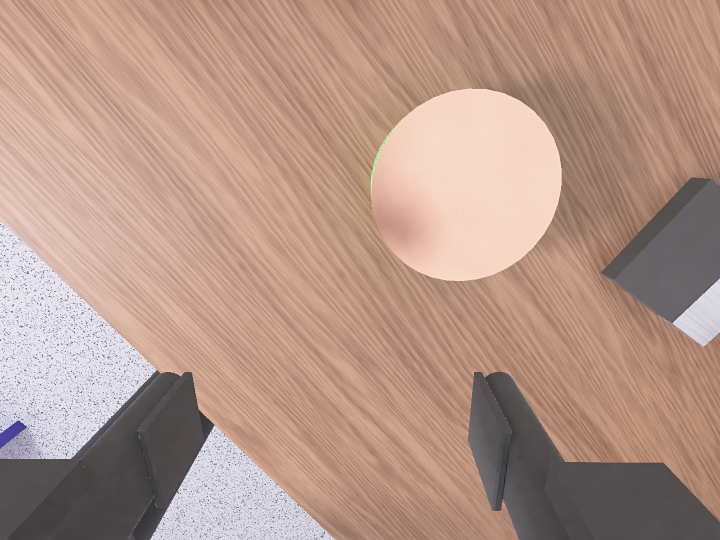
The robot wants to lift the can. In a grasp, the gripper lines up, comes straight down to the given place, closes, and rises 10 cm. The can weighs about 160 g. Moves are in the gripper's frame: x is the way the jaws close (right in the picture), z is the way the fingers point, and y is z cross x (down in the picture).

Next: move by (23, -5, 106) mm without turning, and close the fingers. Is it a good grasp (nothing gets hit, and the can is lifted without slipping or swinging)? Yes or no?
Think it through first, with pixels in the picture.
Open fingertips: (326, 268) and (462, 267)
Their height above the table: 16 mm
Way in: a finger hits the can at (475, 279).
Answer: No

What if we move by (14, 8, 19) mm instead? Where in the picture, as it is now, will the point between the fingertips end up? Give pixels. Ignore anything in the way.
(382, 387)

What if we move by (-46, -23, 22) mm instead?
(187, 298)

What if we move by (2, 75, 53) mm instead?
(353, 464)

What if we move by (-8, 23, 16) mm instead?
(316, 431)
